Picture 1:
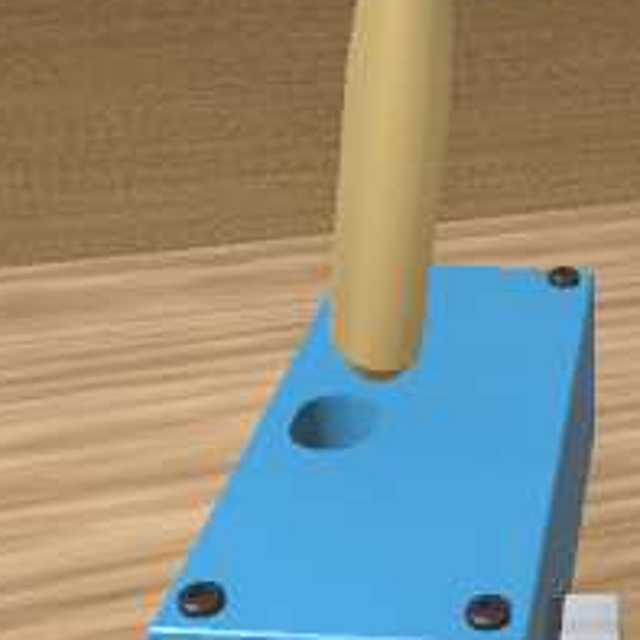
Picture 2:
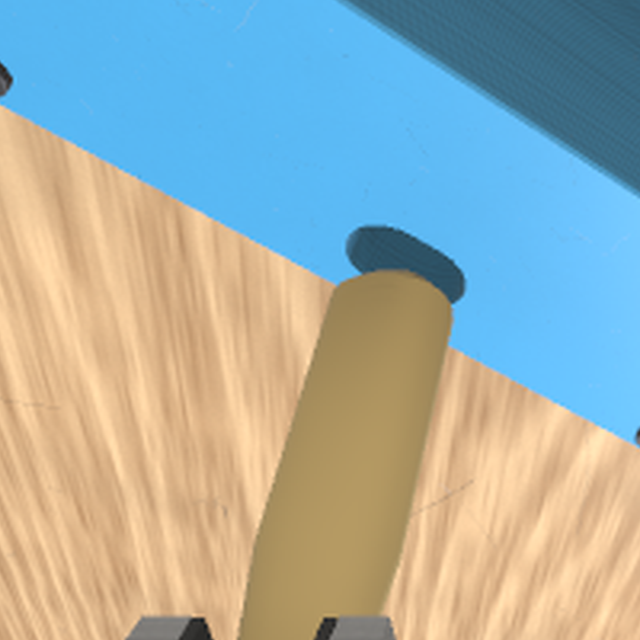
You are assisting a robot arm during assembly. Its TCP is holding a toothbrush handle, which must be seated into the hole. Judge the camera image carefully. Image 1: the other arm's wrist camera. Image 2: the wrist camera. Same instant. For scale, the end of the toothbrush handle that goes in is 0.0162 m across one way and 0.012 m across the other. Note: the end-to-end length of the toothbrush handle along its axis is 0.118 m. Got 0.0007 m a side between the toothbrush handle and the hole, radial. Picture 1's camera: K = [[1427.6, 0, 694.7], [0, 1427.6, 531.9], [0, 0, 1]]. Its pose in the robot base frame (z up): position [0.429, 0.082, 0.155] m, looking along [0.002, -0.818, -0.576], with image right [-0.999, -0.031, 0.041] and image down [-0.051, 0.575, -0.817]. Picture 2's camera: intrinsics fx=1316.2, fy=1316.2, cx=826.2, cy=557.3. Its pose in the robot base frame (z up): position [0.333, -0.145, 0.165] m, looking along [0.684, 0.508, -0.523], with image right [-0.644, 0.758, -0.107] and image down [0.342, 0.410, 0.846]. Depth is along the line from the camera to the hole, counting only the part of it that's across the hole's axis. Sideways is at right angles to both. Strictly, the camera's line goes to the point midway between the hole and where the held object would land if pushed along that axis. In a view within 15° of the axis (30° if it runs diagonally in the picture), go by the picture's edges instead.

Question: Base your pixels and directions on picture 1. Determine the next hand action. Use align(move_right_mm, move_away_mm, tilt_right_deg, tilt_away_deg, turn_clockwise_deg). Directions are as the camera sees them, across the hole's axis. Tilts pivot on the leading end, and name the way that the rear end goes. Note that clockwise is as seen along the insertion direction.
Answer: align(-6.6, 0.4, -9, 4, 40)
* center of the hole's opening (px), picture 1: (335, 421)
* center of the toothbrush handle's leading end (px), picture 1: (372, 364)
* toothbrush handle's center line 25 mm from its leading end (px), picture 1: (385, 218)
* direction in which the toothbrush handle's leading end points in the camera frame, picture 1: [-0.21, 0.78, 0.59]
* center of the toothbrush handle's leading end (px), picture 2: (397, 291)
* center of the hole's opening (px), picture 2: (406, 267)
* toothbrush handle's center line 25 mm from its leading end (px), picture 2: (362, 423)
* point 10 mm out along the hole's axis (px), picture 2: (386, 319)
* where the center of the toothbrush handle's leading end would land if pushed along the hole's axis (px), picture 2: (416, 239)
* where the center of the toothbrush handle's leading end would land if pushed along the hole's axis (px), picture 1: (377, 418)
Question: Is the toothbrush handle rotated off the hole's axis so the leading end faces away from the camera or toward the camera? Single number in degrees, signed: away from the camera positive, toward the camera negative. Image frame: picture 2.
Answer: 9
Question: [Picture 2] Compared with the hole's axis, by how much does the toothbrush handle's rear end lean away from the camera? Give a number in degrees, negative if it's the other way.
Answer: -9
